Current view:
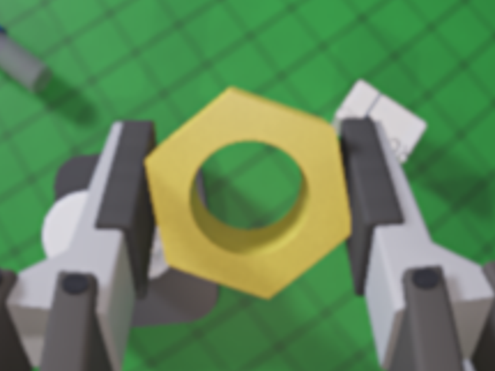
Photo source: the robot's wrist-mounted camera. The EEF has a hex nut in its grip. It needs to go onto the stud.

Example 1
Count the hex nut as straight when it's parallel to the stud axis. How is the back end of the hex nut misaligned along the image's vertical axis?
Tilted down

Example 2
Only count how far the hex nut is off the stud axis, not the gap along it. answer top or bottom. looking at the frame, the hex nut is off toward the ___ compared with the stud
top

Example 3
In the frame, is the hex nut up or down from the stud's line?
It's up from the line in the frame.
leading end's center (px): x=248, y=180
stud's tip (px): x=87, y=237
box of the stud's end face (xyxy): [45, 194, 130, 280]
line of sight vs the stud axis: 14°
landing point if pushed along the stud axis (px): x=248, y=184
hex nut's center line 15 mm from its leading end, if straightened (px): x=248, y=170
